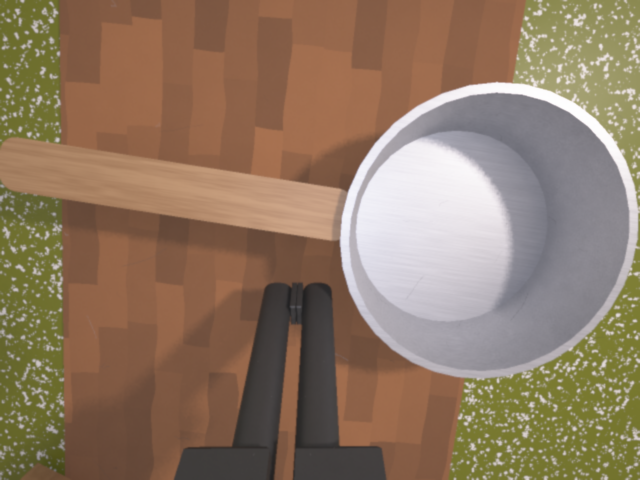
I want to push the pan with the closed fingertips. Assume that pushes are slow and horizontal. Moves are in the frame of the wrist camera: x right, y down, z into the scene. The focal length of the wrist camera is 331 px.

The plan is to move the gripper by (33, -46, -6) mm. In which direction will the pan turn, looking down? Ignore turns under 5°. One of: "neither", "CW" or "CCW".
CW

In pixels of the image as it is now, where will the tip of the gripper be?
(367, 192)

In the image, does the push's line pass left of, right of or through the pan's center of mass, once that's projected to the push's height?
Left of it

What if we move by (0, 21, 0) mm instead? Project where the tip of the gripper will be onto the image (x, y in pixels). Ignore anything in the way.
(298, 334)
